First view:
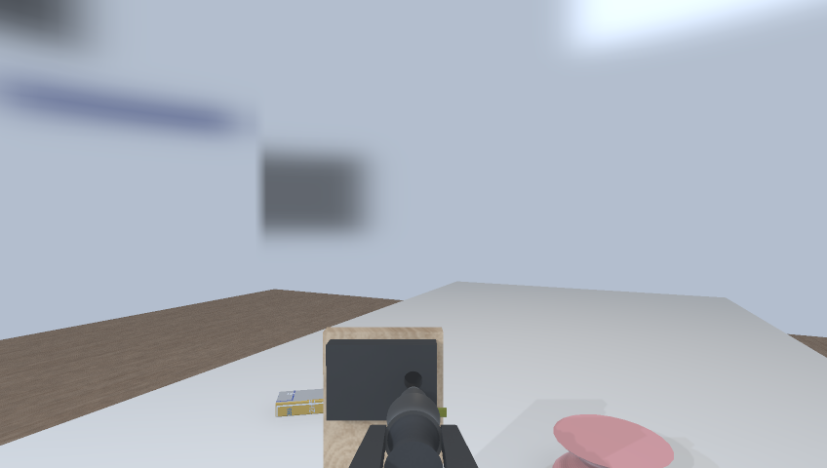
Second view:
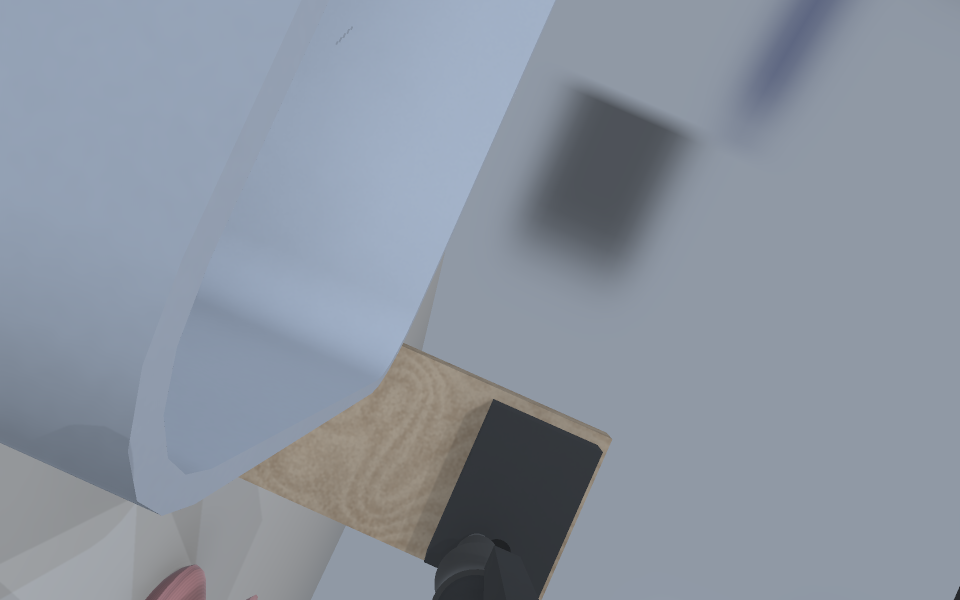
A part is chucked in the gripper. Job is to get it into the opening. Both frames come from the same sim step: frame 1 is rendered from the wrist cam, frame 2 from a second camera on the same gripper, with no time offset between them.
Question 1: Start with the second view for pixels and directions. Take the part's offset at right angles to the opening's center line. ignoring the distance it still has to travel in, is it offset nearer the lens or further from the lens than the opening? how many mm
nearer the lens, 1.8 mm
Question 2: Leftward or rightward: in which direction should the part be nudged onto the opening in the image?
Rightward
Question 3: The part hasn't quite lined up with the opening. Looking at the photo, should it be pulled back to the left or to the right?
It should be pulled back to the right.
